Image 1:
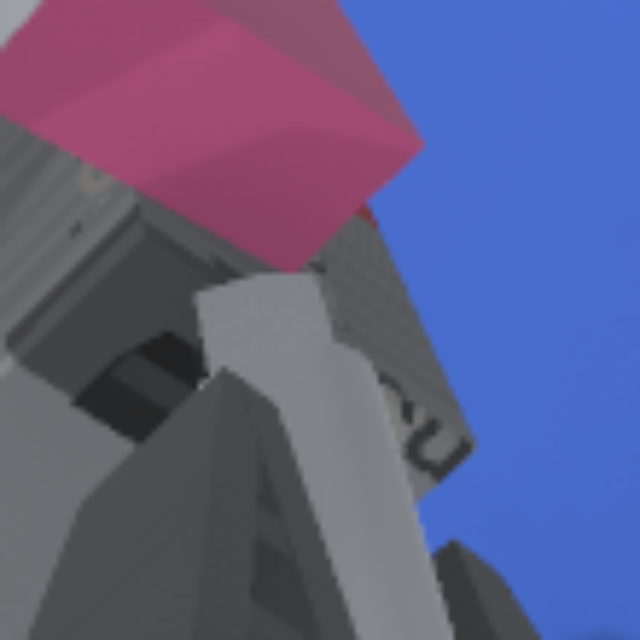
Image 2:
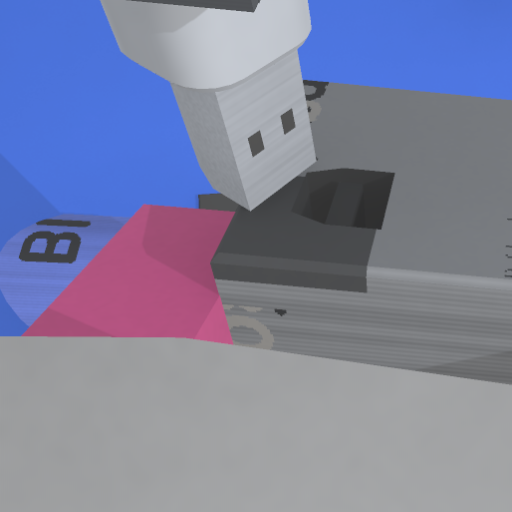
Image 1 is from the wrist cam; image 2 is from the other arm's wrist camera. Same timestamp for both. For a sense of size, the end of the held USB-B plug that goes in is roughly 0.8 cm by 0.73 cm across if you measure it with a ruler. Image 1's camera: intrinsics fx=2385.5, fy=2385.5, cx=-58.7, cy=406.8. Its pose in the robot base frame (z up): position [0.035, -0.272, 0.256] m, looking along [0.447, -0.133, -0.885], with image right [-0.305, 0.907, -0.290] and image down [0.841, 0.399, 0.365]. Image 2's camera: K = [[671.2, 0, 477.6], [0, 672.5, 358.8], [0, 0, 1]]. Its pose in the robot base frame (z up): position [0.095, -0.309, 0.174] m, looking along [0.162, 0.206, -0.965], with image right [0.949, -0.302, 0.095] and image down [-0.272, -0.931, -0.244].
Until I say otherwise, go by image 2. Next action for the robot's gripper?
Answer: Swing the held USB-B plug's back end 3° right and 8° away from the camera, pivoting on its leading end. Roll it 31° counterclockwise, as seen from its back end. Move the held USB-B plug 7.3 mm right and 3.8 mm toward the camera. Then guide it straight in.
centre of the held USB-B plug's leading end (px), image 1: (268, 327)
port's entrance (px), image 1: (160, 393)
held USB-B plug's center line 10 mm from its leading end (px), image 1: (288, 415)
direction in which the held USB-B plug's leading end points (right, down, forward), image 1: [0.00, -0.54, 0.84]
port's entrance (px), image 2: (343, 195)
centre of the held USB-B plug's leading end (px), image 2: (254, 169)
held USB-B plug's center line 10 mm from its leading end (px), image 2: (225, 65)
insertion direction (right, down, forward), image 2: [-0.08, 0.67, 0.74]
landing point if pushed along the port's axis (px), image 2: (255, 178)
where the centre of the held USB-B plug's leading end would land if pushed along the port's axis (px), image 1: (265, 319)
